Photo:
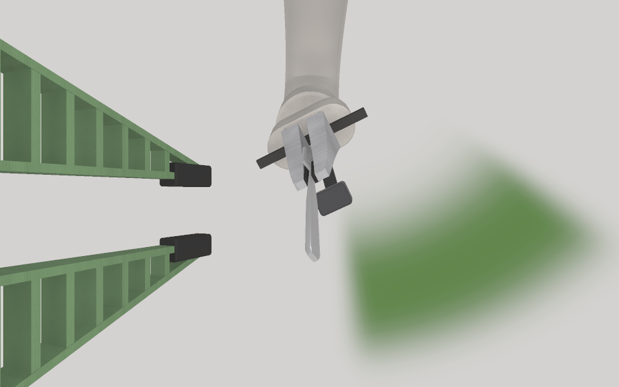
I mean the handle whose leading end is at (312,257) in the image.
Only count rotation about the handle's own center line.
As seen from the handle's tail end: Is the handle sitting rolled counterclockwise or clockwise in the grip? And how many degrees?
12° clockwise
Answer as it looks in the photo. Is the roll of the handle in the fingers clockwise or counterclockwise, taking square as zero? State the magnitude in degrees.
12° counterclockwise
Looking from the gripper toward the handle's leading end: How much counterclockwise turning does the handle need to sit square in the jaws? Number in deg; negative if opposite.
12
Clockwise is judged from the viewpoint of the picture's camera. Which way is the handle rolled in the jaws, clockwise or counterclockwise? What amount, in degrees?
12° counterclockwise
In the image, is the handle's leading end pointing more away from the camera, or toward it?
Toward
